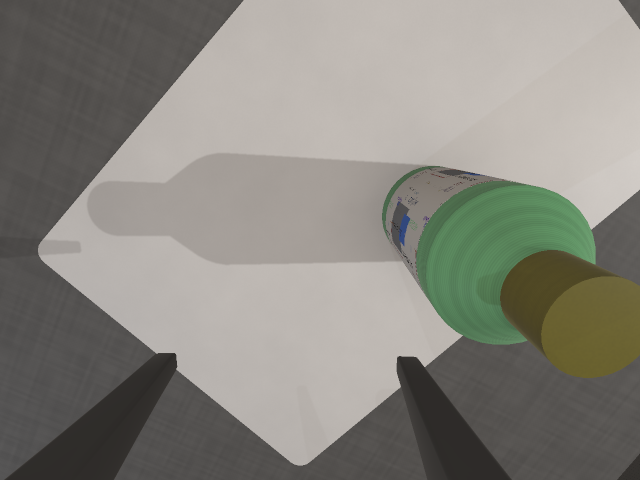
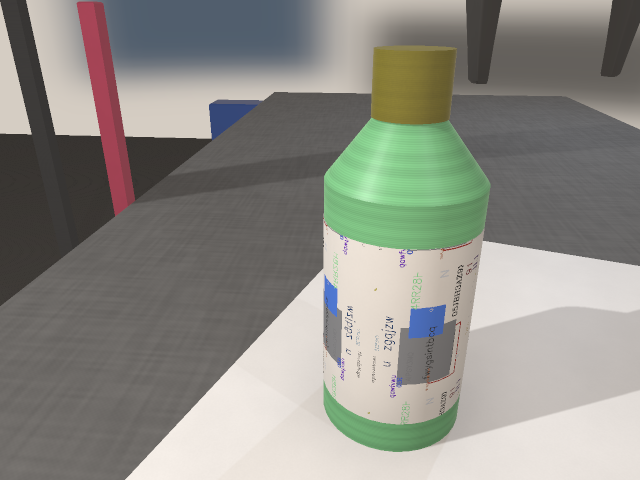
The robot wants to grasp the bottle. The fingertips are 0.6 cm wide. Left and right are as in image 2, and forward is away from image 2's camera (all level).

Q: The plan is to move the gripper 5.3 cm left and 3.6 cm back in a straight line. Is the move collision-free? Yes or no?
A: No
